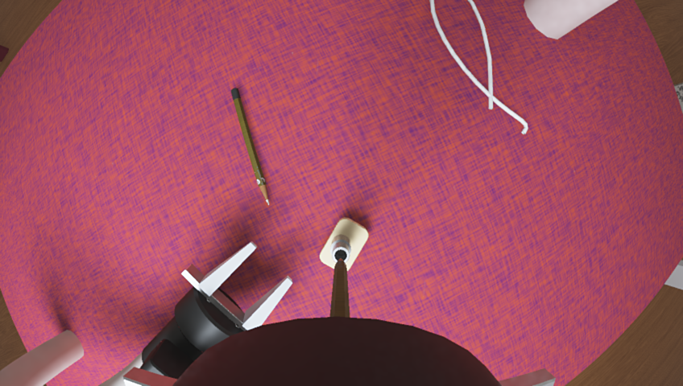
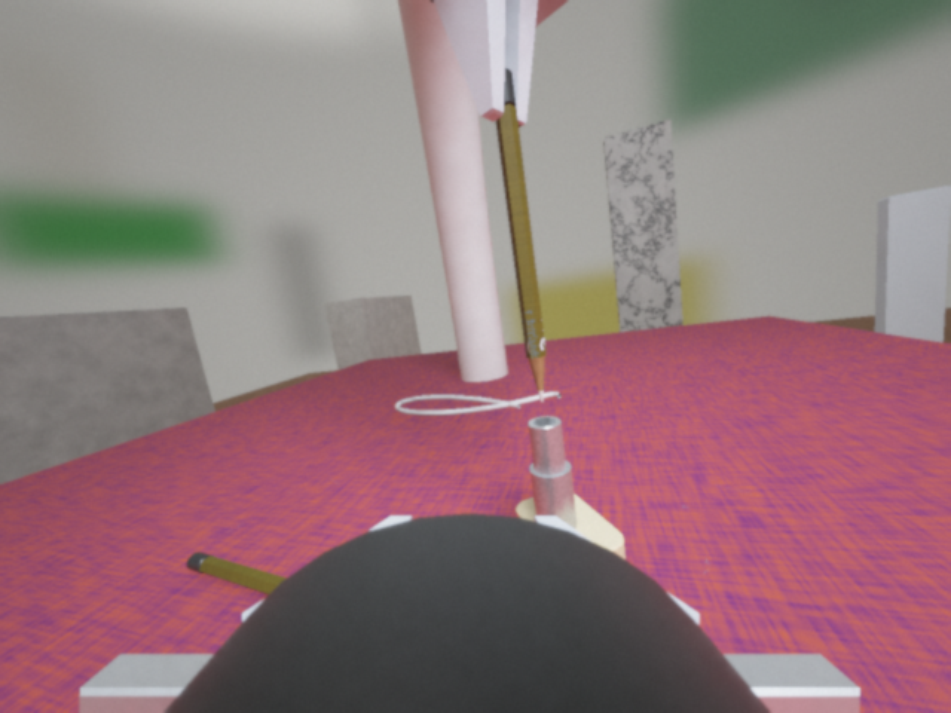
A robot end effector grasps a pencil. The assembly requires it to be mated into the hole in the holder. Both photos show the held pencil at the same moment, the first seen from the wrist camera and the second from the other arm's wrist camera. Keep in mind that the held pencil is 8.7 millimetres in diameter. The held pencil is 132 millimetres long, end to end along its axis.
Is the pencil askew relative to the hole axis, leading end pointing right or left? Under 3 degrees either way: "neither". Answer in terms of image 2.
neither

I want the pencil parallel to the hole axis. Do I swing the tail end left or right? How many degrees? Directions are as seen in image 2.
0 degrees
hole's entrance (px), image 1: [340, 255]
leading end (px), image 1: [340, 258]
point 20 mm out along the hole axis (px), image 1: [340, 261]
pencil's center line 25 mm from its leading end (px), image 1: [340, 267]
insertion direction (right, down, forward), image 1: [0.00, -0.02, 1.00]
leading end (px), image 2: [542, 401]
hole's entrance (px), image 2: [544, 421]
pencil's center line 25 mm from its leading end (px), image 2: [535, 346]
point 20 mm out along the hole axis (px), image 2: [538, 378]
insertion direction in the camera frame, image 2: [0.15, 0.98, 0.15]
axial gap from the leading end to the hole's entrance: 9.4 mm
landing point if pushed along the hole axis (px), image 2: [544, 421]
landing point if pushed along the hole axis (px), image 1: [340, 255]

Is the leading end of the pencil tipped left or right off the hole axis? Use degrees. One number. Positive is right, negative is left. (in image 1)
0
